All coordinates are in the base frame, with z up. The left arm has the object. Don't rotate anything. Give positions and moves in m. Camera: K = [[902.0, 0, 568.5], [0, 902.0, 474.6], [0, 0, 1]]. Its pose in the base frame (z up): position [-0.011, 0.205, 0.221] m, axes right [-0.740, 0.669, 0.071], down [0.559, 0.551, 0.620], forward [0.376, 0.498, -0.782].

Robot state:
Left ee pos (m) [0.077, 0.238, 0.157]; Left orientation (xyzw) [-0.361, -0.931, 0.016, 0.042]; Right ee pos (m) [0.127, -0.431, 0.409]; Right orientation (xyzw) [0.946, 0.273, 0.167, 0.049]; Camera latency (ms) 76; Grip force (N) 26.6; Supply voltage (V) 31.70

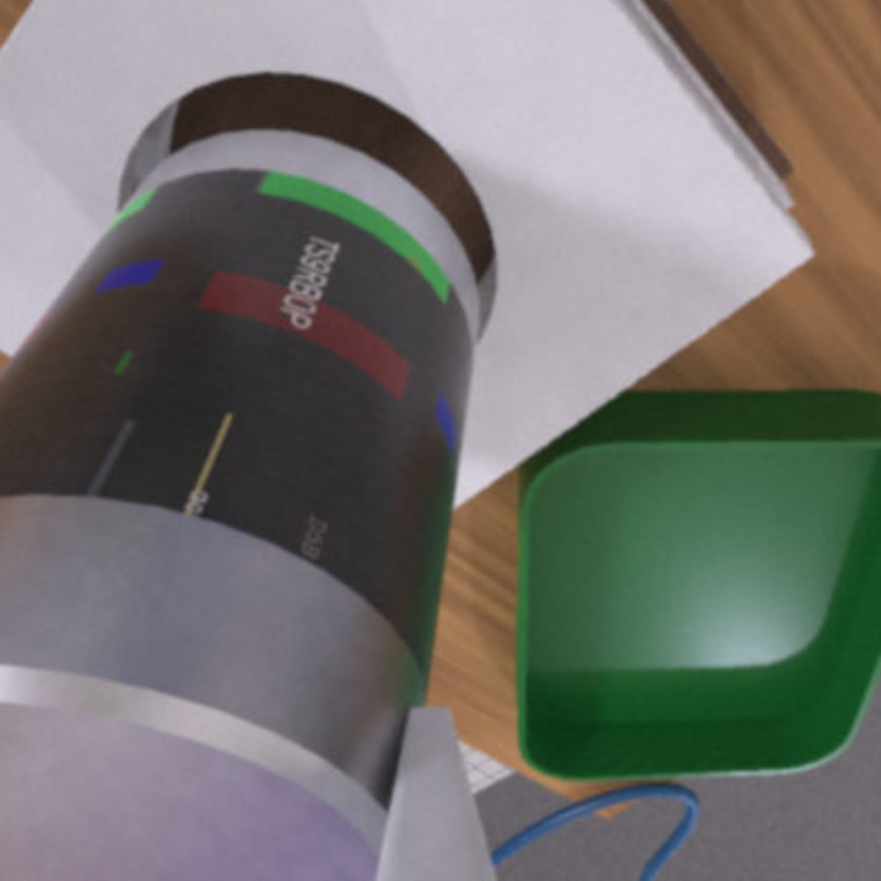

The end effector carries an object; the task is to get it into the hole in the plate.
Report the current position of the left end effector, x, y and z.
[0.077, 0.238, 0.157]
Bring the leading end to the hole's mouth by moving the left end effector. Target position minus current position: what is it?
[-0.001, -0.001, -0.008]
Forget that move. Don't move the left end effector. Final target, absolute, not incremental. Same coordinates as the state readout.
[0.077, 0.238, 0.157]
